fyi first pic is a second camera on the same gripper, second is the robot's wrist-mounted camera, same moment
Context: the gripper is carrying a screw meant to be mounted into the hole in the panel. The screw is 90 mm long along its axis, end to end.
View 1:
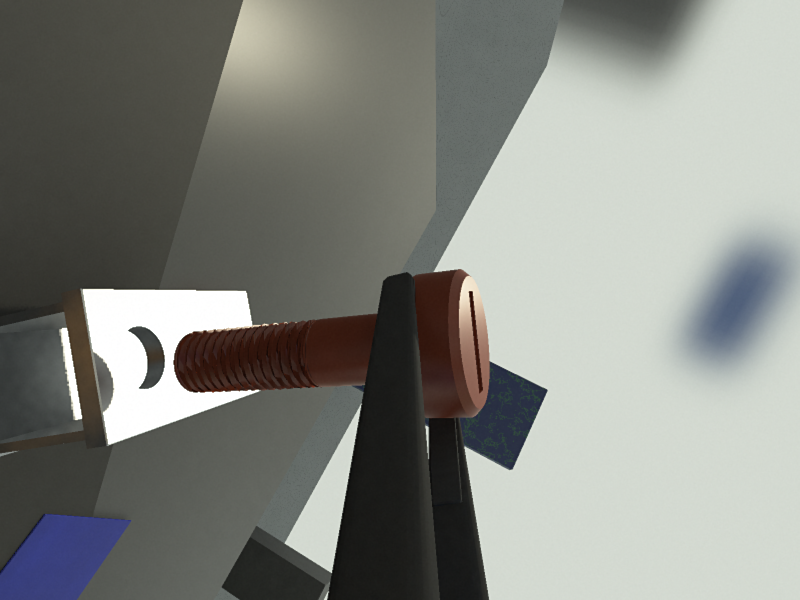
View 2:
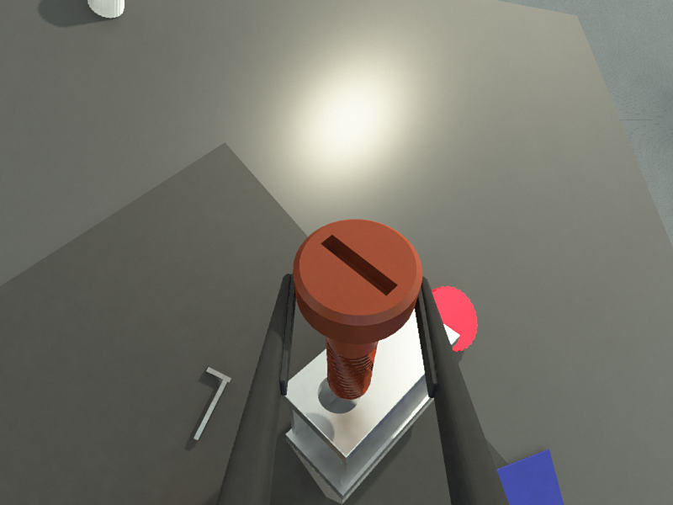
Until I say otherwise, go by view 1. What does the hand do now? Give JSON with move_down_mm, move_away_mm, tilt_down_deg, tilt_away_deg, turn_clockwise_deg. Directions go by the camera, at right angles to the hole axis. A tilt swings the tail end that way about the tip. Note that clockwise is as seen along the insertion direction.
{"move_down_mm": -4.6, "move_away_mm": -1.2, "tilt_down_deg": -5, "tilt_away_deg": 6, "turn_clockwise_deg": 0}
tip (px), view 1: (194, 362)
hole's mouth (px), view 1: (142, 357)
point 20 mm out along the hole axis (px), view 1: (196, 347)
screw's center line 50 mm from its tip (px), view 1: (336, 351)
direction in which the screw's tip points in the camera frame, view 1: [-0.93, 0.10, 0.34]
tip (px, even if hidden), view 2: (348, 379)
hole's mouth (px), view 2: (338, 393)
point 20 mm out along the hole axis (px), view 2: (339, 372)
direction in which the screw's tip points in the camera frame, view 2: [-0.01, 0.60, 0.80]
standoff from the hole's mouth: 17.6 mm
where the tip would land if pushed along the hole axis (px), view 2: (347, 397)
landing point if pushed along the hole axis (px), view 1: (148, 370)
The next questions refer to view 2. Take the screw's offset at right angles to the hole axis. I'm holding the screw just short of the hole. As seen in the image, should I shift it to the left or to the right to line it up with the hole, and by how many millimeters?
To the left, 4.3 mm
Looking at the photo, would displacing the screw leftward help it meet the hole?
Yes
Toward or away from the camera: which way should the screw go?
Away from the camera
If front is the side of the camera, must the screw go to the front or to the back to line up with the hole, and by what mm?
To the back, 2.0 mm.
